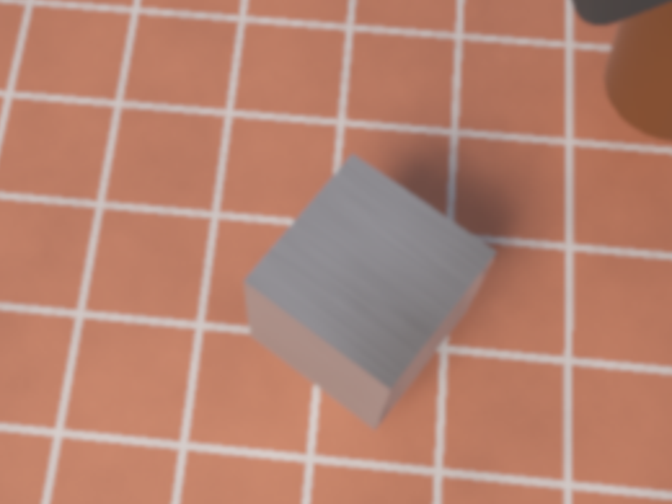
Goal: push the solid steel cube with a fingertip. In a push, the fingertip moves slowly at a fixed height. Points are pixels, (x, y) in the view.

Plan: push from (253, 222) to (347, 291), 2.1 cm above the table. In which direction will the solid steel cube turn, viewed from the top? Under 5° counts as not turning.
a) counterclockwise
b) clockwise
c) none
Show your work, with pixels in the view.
In the view, it goes mostly right.
The center of mass is at (364, 296). Projected to the push's height, it's at (363, 301).
The push's line passes through the center of mass.
Pushing right, through the center of mass, slides it with almost no turn.
Answer: c
